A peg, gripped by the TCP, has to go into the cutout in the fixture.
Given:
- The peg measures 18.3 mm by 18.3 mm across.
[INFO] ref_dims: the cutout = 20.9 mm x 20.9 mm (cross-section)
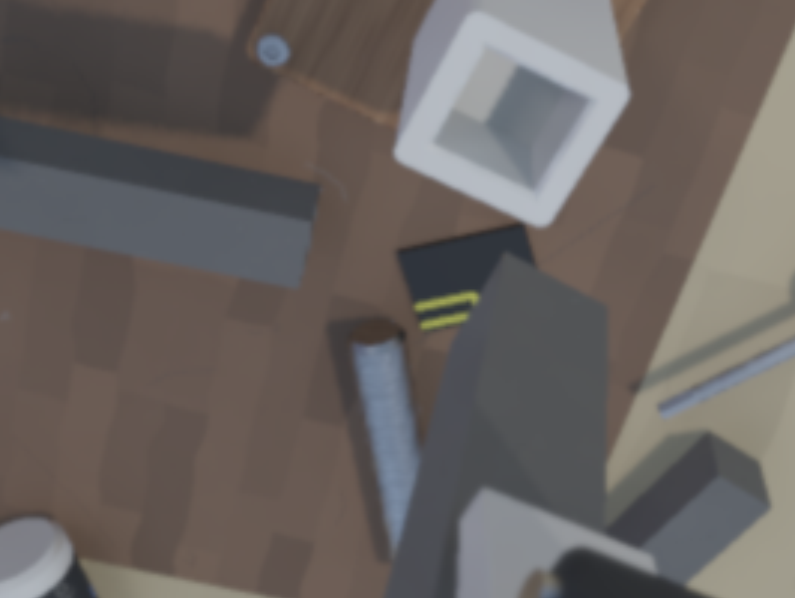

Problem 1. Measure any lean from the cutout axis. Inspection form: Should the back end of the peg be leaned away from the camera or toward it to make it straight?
The back end should be leaned 8° away from the camera.
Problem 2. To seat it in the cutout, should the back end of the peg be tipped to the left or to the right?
right
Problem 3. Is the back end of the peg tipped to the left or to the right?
left
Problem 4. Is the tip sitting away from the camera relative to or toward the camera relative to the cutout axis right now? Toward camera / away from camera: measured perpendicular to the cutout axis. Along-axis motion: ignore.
Away
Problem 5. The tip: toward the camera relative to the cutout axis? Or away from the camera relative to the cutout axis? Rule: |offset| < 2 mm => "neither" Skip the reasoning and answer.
Away
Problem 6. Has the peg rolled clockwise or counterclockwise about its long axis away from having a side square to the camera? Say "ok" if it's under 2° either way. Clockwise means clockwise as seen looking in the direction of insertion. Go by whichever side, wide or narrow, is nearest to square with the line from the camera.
Clockwise
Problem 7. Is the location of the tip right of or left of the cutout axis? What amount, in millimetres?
2.6 mm right
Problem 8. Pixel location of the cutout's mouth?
[510, 124]
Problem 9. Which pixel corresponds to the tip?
[528, 324]
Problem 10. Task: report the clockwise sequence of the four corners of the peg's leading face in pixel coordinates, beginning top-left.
[505, 251], [608, 306], [551, 394], [451, 342]
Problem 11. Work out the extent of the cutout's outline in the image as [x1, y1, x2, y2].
[431, 48, 590, 194]
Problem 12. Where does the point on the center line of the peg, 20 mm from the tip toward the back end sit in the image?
[519, 387]
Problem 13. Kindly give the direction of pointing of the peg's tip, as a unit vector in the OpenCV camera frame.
[0.09, -0.39, 0.91]
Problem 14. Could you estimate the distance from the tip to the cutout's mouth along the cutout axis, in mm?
38.8
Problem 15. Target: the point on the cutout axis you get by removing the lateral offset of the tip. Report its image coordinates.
[510, 233]
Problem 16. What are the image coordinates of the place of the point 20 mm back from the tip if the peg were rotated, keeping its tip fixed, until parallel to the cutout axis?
[530, 402]
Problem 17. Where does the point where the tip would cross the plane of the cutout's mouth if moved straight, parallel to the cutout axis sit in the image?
[525, 206]
